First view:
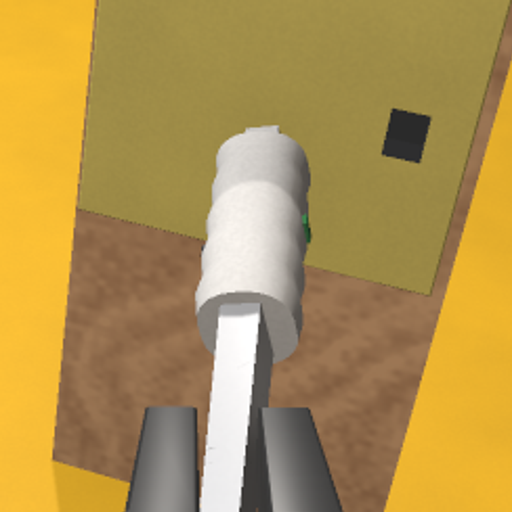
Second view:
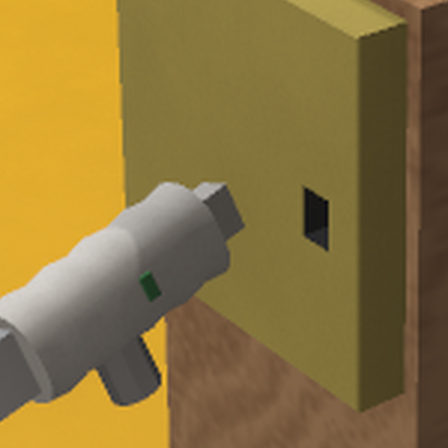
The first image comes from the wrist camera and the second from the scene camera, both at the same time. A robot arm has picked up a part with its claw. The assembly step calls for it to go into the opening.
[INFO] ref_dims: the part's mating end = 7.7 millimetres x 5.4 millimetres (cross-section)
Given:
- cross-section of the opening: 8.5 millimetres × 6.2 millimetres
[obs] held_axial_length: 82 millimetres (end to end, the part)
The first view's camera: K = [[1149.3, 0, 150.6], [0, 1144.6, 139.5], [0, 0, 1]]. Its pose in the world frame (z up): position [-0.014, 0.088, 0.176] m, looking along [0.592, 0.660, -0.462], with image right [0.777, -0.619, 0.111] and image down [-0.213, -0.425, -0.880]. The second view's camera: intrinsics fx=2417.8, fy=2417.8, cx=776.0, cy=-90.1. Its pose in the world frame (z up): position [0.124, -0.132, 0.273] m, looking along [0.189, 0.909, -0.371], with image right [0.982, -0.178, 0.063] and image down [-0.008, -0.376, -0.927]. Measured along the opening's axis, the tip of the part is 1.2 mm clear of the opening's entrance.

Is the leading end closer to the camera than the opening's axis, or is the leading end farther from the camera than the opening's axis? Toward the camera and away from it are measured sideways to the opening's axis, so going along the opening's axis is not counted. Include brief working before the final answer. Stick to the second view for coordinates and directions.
The second view: leading end at (225, 203), opening at (315, 218)
The first view: leading end at (266, 144), opening at (406, 136)
Let g be the gap along the axis, d the offset away from the second view's camera, and s the offset downward in the second view
s ≈ -6.7 mm
In the second view it looks 11.8 mm out along the axis: 0.86 g + 0.51 d + 0.01 s = 11.8
In the first view it looks -21.7 mm across the axis (right is positive): -0.85 d + 0.52 s = -21.7
Solving: g = 1.1 mm, d = 21.4 mm
Answer: farther
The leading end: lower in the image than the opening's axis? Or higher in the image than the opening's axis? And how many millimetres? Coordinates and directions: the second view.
higher, 6.7 mm
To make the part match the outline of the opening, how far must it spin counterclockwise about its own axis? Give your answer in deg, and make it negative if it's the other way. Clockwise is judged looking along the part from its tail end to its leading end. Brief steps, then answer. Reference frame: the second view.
Across its leading end, its midline runs from (215, 182) to (235, 225)
Matched to the opening, that would run from (220, 183) to (230, 223)
So it's rolled about 17° counterclockwise
Answer: -17
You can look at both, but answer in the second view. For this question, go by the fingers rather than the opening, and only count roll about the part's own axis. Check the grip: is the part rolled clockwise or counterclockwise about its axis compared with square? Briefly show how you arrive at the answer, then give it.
Across its leading end, its midline runs from (215, 182) to (235, 225)
Square in the fingers, that would run from (219, 183) to (231, 224)
So it's rolled about 13° counterclockwise
Answer: counterclockwise
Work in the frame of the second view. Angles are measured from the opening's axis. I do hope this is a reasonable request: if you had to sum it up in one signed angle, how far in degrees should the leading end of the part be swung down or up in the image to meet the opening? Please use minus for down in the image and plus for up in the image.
-15°
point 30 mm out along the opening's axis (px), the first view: (388, 228)
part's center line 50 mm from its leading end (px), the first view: (241, 385)
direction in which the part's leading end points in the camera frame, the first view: [0.14, -0.63, 0.77]
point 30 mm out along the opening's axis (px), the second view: (134, 286)
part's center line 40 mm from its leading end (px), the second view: (17, 358)
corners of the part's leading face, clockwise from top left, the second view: (204, 181), (226, 183), (246, 226), (224, 224)
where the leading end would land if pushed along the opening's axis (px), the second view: (232, 201)
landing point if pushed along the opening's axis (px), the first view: (267, 141)
